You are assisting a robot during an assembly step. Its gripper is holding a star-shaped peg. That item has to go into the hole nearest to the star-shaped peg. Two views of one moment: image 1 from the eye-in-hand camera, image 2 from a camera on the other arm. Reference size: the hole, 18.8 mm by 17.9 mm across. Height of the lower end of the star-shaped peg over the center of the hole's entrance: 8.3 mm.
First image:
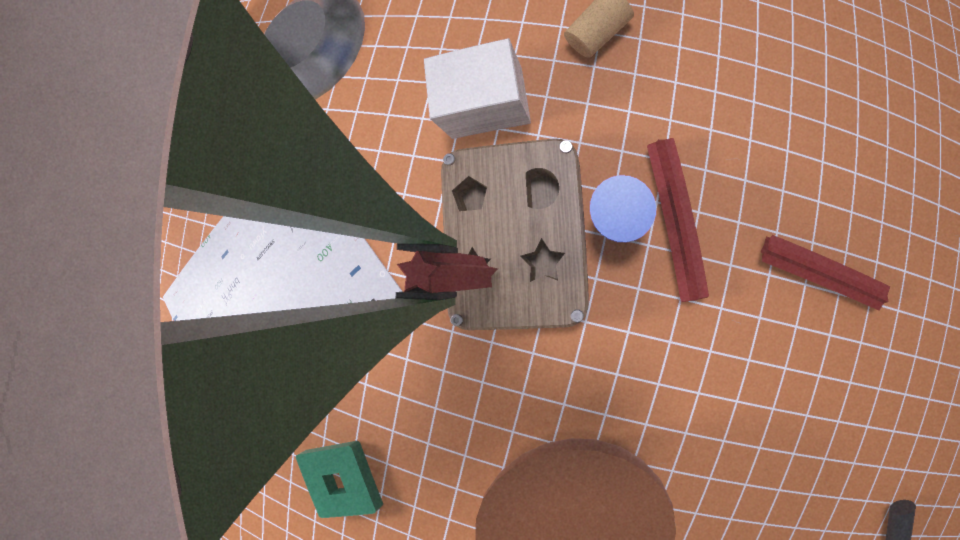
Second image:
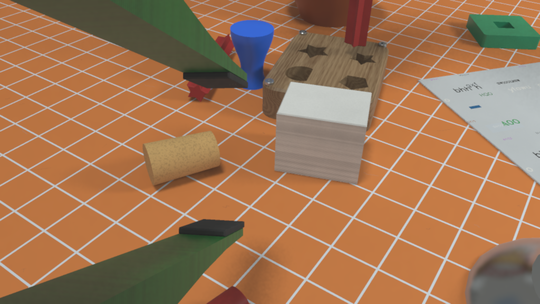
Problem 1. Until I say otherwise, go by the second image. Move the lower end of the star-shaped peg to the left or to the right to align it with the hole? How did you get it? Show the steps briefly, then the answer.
Tip at [355, 43], hole at [363, 58]
Gap along the axis ≈ 8.3 mm
Pushed straight in, it lands at [354, 54]
Its miss has a component of 9.5 px to the left
Scale that way ≈ 1.46 px/mm
Offset = 9.5 / 1.46 = 6.5 mm
Answer: right
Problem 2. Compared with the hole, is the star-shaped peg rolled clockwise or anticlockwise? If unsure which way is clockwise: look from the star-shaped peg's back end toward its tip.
clockwise
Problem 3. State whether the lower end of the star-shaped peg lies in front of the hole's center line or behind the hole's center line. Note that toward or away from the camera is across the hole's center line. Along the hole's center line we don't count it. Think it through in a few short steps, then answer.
The second image: tip at [355, 43], hole at [363, 58]
The first image: tip at [483, 273], hole at [473, 266]
Let g be the gap along the axis, d the offset away from the second image's camera, and s the offset to the right in the second image
s ≈ -6.5 mm
In the second image it looks 9.5 mm out along the axis: 0.91 g + 0.42 d = 9.5
In the first image it looks 3.1 mm across the axis (down is positive): 0.97 d + 0.23 s = 3.1
Solving: g = 8.3 mm, d = 4.7 mm
Answer: behind
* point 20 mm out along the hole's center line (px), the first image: [461, 265]
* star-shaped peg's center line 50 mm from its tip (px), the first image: [450, 272]
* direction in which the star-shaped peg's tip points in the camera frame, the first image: [0.25, 0.01, 0.97]
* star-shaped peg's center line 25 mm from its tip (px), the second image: [360, 7]
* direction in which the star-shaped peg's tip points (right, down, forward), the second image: [-0.02, 0.80, 0.60]
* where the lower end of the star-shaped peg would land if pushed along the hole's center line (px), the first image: [487, 273]
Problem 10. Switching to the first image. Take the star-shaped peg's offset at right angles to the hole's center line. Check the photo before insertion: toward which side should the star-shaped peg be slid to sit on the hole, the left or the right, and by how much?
The left, 7.2 mm
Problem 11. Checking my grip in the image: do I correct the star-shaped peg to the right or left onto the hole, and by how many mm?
Left, 7.2 mm
